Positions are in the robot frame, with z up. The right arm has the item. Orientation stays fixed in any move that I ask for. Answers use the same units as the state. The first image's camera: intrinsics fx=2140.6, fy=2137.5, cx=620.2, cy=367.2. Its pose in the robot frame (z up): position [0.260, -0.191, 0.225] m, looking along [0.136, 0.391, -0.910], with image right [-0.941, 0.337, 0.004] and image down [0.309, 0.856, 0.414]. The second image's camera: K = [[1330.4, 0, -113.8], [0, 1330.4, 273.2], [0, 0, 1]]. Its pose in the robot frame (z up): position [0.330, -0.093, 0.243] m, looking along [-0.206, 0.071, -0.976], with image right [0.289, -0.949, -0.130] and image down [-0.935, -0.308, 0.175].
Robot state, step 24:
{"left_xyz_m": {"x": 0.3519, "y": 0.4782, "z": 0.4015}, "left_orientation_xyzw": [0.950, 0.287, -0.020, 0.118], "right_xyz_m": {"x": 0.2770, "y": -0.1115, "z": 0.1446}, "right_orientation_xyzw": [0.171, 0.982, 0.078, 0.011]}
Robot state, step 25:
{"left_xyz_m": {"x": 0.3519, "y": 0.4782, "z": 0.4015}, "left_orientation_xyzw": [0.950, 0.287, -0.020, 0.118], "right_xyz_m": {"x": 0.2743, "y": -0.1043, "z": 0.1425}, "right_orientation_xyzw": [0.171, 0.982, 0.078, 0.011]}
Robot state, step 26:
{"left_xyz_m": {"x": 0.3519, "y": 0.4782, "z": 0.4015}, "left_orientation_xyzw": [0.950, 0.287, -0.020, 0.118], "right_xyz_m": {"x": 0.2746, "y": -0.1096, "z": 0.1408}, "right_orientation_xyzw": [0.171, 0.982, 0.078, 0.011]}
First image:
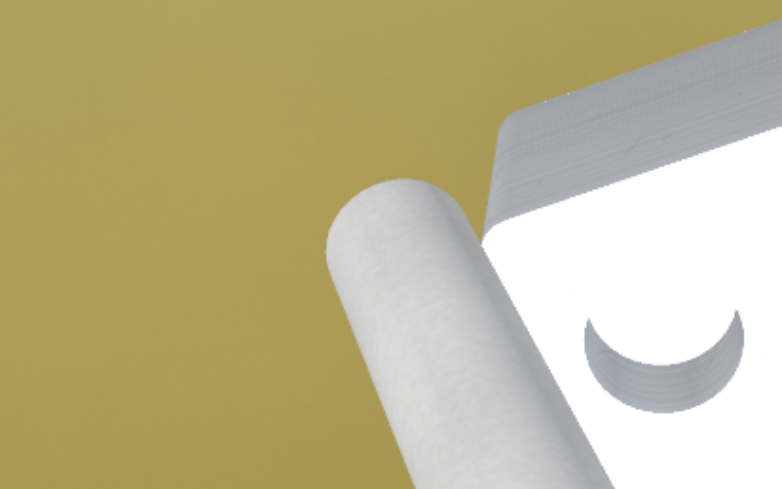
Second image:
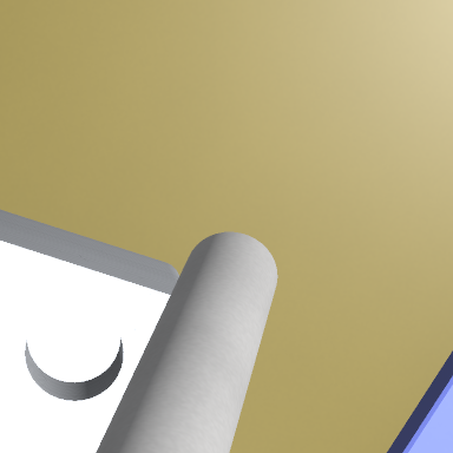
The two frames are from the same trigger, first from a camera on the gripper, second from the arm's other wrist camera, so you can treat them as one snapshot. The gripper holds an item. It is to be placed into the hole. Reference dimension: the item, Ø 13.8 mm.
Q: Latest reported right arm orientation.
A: [0.171, 0.982, 0.078, 0.011]
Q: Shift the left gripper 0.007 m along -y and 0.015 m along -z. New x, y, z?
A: {"x": 0.3519, "y": 0.4712, "z": 0.3865}
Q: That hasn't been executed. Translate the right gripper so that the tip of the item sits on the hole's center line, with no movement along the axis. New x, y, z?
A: {"x": 0.2546, "y": -0.0911, "z": 0.1408}
